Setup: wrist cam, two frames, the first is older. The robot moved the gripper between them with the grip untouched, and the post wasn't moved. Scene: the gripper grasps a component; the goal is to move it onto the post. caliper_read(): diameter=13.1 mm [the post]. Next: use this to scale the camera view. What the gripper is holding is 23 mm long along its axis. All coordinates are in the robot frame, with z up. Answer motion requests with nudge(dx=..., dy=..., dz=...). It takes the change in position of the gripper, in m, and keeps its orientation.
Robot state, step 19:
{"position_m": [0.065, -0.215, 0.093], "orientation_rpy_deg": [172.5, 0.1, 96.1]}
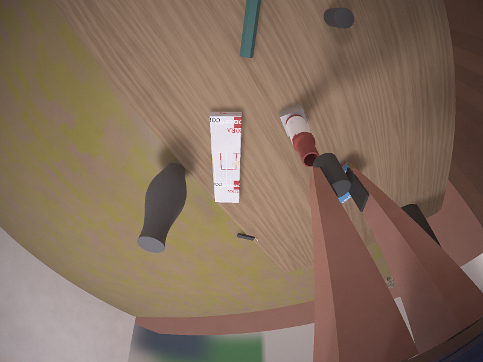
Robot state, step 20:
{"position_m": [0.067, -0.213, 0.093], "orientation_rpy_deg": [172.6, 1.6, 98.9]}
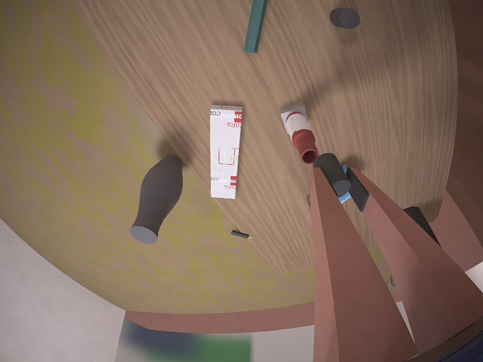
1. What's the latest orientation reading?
[172.6, 1.6, 98.9]
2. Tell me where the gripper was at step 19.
[0.065, -0.215, 0.093]
